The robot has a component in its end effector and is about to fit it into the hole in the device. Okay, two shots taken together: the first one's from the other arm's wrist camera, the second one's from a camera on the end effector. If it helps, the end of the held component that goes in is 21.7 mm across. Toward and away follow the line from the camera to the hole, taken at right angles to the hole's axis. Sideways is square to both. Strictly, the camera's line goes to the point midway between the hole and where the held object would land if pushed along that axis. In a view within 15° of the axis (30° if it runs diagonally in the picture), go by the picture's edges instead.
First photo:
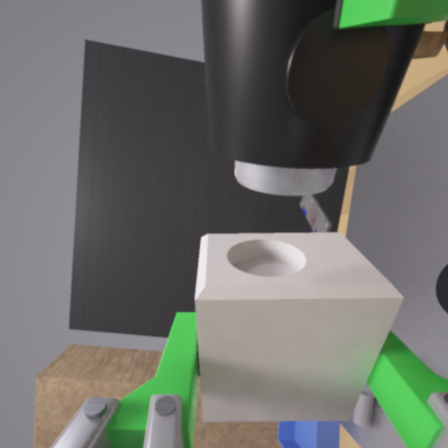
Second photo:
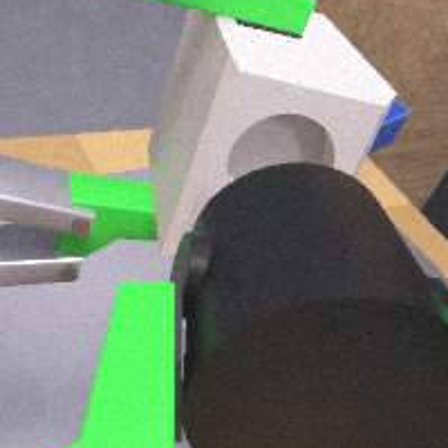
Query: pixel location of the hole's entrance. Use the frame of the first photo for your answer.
(265, 255)

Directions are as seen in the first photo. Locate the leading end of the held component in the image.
(281, 179)

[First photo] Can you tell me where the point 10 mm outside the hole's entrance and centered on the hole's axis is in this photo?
(268, 223)

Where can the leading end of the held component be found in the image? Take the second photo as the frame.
(281, 225)

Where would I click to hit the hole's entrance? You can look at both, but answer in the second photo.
(281, 163)

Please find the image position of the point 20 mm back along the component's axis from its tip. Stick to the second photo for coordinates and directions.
(302, 302)

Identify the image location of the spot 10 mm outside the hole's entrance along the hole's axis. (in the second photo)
(293, 188)

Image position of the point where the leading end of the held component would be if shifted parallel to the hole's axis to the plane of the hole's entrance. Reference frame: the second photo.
(257, 162)

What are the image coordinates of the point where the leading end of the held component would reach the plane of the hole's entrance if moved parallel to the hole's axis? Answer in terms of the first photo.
(272, 264)

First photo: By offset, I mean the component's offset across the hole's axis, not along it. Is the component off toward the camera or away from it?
toward

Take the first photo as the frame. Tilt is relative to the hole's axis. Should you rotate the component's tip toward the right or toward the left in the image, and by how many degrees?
Toward the right, 2.3°

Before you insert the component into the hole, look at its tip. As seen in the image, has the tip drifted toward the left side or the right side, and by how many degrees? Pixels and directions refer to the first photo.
The left side, 2.3 degrees

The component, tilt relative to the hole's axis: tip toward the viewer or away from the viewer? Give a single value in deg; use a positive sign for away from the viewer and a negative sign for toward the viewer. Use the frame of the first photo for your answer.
3.6

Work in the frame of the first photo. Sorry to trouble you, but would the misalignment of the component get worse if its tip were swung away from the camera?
Yes
